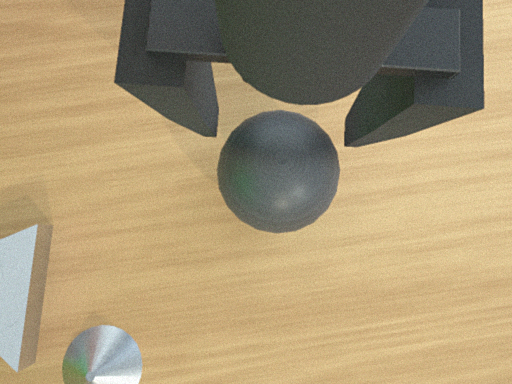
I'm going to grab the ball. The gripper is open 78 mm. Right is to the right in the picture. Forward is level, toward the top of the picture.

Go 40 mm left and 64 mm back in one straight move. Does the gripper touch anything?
Yes
